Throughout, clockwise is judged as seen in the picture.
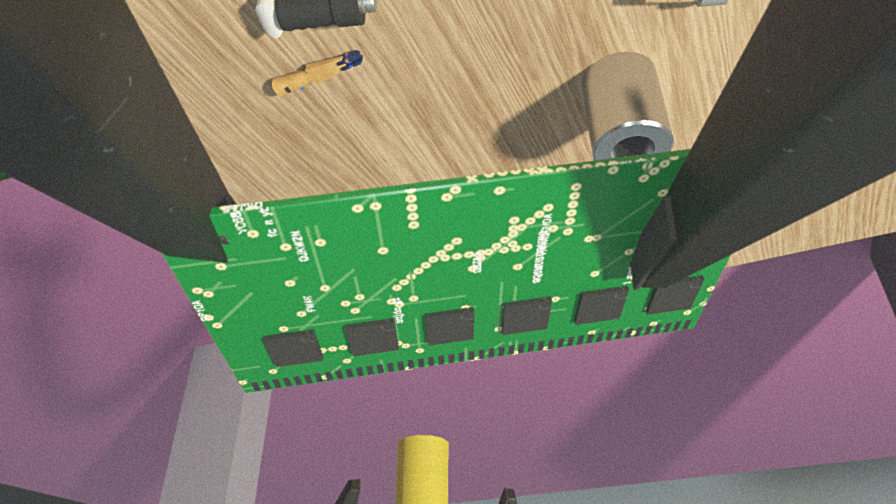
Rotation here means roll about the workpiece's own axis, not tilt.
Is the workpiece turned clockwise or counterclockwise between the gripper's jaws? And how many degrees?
8° counterclockwise
